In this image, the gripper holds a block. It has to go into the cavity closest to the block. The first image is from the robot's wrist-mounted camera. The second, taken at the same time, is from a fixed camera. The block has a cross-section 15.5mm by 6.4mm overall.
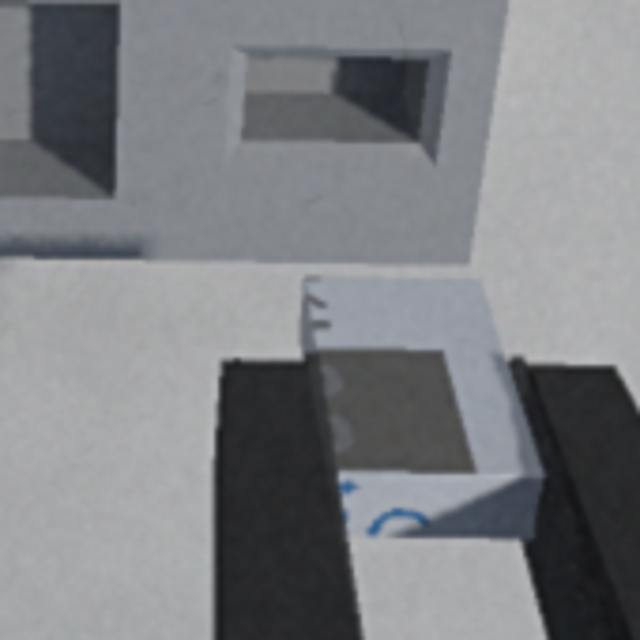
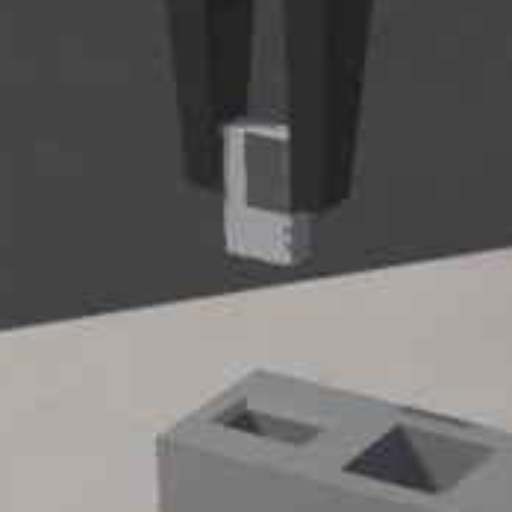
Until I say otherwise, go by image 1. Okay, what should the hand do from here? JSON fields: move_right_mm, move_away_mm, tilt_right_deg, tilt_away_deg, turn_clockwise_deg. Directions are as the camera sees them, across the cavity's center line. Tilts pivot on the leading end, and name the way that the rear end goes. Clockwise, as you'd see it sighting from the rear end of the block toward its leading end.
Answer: {"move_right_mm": -0.4, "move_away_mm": -0.6, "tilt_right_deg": 0, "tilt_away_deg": 0, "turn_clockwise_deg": 0}
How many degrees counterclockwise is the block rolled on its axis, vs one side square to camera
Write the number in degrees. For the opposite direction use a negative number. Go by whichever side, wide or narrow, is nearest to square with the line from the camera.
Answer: -17
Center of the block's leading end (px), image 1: [388, 306]
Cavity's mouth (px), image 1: [335, 107]
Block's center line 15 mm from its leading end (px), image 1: [412, 409]
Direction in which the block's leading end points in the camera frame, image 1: [0.02, -0.54, 0.84]
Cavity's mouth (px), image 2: [273, 421]
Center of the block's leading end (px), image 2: [267, 254]
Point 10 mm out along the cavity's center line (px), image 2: [271, 378]
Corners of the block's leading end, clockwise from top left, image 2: [226, 251], [243, 241], [308, 256], [291, 266]
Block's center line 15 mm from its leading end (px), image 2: [266, 185]
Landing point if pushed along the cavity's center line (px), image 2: [271, 419]
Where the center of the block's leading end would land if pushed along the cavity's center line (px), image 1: [340, 111]
